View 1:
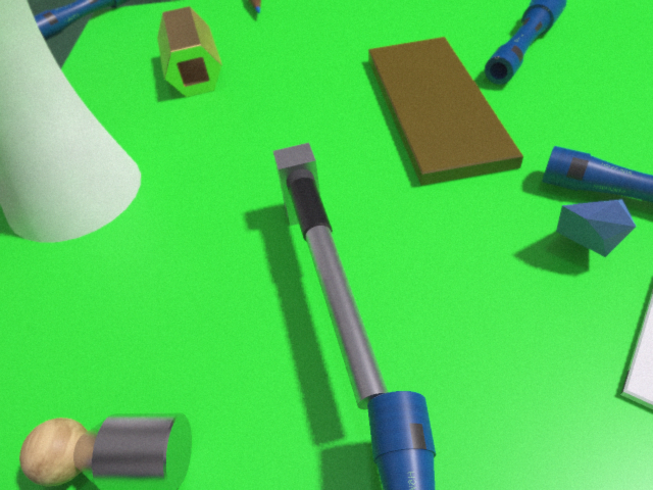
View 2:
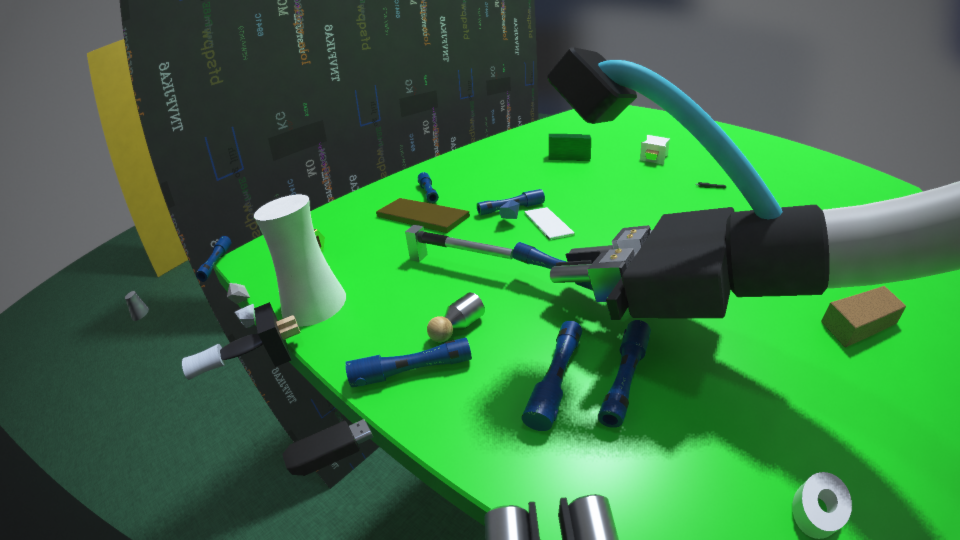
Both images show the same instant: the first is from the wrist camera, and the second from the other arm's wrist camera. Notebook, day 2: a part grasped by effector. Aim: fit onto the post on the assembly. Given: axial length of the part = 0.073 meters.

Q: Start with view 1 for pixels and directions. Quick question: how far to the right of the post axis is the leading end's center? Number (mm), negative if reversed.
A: +5.0

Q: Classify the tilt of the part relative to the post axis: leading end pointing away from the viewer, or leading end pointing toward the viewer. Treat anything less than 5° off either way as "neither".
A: neither
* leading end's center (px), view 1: (396, 401)
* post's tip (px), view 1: (373, 401)
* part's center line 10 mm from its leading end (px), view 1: (402, 445)
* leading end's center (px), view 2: (517, 250)
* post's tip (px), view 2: (512, 254)
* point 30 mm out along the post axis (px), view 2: (550, 261)
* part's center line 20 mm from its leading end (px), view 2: (540, 258)
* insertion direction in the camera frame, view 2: [-0.89, -0.20, 0.40]
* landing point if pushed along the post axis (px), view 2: (514, 250)
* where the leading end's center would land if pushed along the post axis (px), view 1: (393, 394)
